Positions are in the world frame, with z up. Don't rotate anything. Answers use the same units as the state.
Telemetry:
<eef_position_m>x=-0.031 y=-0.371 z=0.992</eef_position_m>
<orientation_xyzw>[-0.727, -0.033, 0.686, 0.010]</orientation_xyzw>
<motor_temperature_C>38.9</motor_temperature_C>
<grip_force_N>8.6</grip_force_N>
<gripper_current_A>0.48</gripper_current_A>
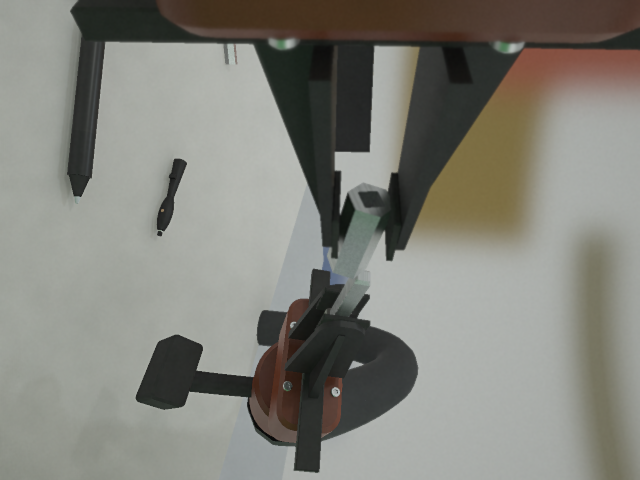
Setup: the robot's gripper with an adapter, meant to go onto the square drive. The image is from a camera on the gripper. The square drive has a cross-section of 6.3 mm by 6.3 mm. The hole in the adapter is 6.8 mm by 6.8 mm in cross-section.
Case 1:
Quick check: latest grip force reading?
8.6 N
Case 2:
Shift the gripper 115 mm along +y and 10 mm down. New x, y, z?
x=-0.031 y=-0.256 z=0.982
